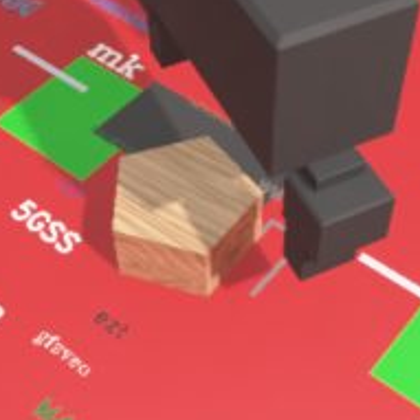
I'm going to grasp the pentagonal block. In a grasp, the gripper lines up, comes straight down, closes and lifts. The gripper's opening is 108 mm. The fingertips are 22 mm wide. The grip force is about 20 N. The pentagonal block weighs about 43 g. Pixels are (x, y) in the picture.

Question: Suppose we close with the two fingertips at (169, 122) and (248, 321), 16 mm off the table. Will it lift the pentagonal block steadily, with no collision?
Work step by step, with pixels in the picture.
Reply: Way in: clear.
The fingers overlap it by 13 mm from their tips.
Width at the pads: 58 mm
Once gripped, the pads press on it head-on.
Weight: about 43 g
Center of mass: (183, 214), 8 mm horizontally from the middle of where it's gripped
The pads can hold that.
Answer: Yes
